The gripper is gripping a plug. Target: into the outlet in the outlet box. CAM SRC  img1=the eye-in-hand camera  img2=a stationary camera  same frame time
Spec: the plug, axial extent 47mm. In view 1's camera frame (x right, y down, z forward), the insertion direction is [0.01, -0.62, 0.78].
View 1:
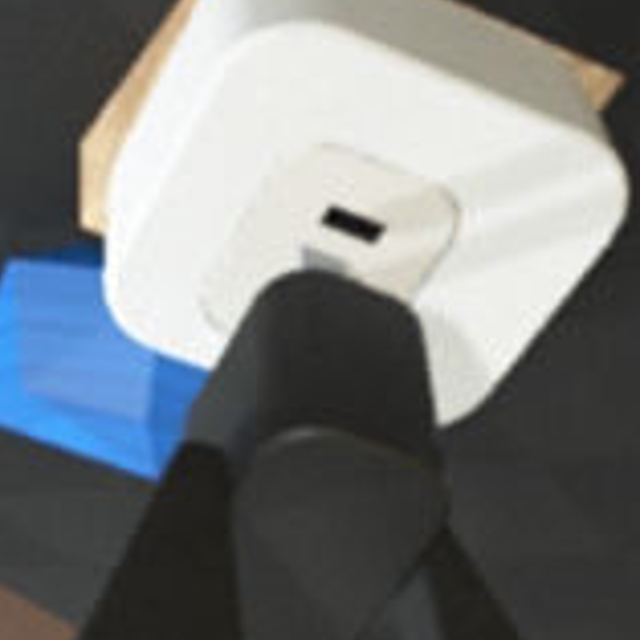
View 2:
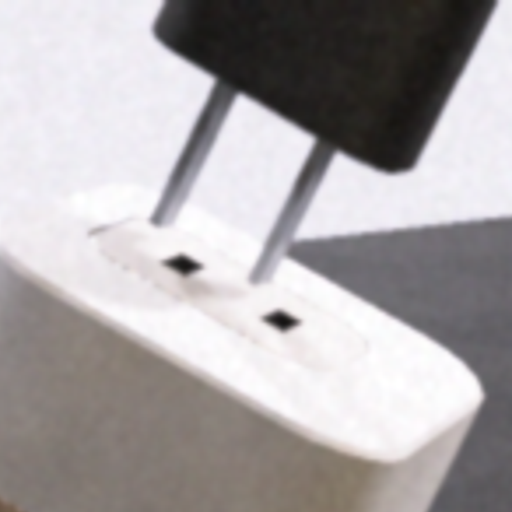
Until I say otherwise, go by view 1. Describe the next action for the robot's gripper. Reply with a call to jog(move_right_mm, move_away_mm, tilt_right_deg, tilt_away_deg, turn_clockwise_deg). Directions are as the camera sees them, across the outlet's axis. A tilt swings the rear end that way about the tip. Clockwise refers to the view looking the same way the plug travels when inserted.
jog(4.3, -2.7, 3, 4, 1)
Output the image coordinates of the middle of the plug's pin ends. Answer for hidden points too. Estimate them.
(297, 293)
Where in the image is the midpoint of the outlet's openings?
(328, 263)
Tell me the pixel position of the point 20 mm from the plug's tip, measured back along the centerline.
(300, 389)
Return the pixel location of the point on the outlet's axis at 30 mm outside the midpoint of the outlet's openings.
(353, 422)
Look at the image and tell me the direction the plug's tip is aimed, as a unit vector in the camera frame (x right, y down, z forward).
[0.07, -0.58, 0.81]
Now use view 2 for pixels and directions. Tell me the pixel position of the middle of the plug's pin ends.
(208, 255)
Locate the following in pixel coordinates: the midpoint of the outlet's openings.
(232, 292)
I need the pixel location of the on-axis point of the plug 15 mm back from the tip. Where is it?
(267, 134)
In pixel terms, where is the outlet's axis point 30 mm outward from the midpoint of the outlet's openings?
(342, 45)
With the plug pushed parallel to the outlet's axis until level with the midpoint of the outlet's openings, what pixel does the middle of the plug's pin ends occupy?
(202, 269)
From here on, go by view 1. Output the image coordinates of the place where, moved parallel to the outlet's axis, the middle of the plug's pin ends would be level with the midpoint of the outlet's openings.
(296, 285)
